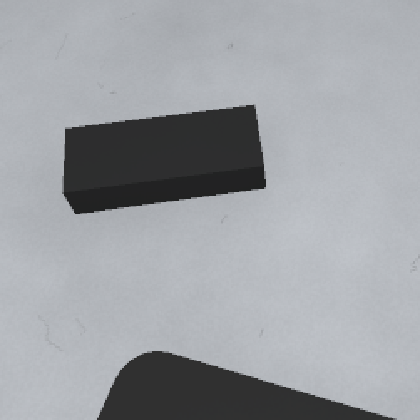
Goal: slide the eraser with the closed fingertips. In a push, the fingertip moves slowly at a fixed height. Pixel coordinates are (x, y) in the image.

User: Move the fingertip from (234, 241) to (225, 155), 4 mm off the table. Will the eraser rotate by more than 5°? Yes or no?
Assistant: Yes
